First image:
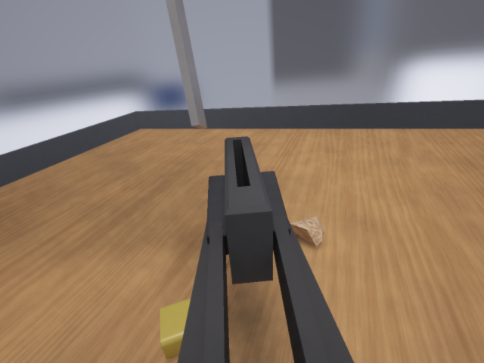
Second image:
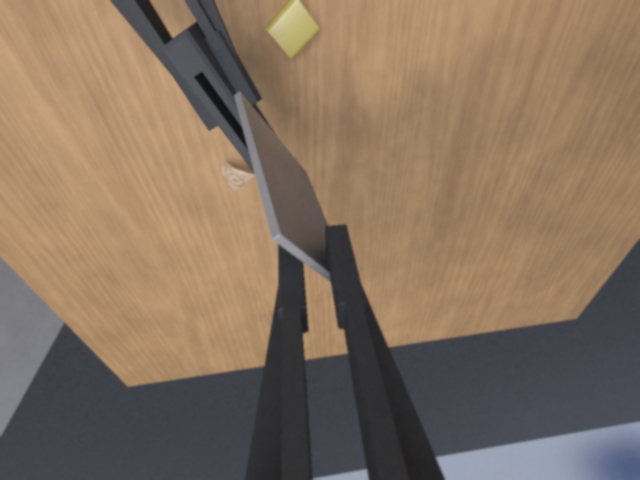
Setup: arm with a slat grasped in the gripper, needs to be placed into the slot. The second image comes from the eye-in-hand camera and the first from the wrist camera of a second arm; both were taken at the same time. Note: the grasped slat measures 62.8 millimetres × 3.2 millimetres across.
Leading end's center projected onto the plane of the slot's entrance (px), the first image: [204, 154]
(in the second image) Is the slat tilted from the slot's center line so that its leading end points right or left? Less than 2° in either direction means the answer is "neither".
Left
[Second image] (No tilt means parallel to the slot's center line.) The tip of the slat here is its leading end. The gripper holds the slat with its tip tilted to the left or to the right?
The tip is tilted to the left.
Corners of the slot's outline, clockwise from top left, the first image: [232, 140], [241, 139], [250, 185], [237, 187]
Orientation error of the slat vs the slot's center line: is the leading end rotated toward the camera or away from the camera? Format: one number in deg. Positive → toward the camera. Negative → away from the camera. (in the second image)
8
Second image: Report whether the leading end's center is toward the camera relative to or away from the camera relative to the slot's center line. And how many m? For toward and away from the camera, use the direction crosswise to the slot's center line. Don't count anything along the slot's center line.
Toward, 0.0054 m
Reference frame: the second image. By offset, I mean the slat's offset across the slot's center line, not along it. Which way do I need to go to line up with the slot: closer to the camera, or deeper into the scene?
Deeper into the scene.
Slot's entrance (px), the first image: [239, 157]
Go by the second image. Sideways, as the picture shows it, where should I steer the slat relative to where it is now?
Further left
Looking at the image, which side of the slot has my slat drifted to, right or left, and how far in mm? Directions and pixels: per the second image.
Right, 20.8 mm
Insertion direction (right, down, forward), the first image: [0.06, 0.89, 0.45]
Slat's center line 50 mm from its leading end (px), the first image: [181, 24]
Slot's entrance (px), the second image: [237, 128]
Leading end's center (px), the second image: [275, 138]
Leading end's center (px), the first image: [201, 127]
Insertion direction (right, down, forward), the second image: [-0.10, -0.66, 0.74]
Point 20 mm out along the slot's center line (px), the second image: [233, 144]
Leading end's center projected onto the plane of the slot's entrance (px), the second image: [275, 127]
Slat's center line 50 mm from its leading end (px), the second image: [298, 204]
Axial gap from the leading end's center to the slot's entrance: 0.0154 m
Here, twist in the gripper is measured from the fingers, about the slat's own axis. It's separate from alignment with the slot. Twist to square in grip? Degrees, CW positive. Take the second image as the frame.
+28°
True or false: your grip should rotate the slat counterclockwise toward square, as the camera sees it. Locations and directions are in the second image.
False
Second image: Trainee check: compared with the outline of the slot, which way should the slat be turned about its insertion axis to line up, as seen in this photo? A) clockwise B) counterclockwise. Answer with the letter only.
A
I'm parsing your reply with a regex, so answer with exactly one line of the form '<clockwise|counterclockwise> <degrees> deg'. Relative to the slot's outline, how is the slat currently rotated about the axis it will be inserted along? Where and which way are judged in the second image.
counterclockwise 3 deg
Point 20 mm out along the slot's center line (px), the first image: [236, 120]
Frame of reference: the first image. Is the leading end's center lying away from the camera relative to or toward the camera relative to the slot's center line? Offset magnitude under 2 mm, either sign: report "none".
Away
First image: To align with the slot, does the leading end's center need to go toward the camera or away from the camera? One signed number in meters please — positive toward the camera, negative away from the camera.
0.0106
